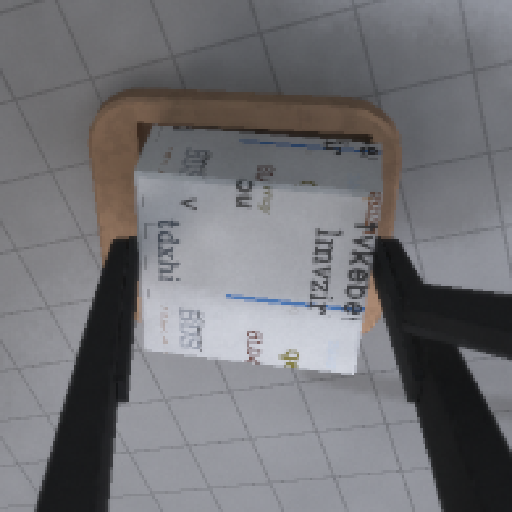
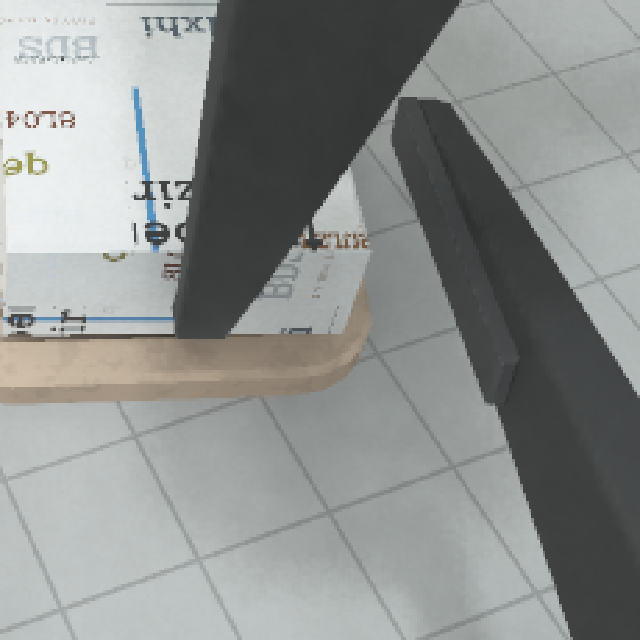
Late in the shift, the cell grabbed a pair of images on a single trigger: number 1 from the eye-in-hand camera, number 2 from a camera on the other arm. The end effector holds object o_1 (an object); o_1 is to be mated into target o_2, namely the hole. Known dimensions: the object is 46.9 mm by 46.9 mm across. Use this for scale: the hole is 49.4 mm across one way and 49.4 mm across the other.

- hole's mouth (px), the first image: (250,225)
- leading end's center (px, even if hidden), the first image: (260,225)
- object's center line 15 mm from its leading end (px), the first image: (253,266)
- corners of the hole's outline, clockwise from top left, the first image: (135,122), (372,134), (353,318), (150,300)
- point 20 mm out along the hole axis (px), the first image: (239,280)
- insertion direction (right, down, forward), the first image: [0.17, -0.57, 0.80]
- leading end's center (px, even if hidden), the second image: (154,204)
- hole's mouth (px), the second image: (141,199)
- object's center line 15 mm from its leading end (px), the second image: (166,137)
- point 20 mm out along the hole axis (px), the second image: (156,108)
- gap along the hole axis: 1.6 mm
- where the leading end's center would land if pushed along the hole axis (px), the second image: (153,211)
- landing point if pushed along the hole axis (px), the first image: (261,221)

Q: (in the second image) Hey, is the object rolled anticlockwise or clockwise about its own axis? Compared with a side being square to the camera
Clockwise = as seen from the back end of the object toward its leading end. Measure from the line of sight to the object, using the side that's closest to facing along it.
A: anticlockwise

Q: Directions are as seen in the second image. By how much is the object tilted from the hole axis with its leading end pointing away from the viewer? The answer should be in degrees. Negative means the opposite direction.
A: 0

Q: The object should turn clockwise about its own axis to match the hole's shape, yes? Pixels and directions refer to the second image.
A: no

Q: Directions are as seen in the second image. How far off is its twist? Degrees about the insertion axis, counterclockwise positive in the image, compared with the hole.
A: -2

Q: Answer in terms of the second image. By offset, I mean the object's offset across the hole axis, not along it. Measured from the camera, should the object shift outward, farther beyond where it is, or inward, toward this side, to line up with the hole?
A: Outward

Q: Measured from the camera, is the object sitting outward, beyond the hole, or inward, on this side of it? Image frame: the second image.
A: Inward
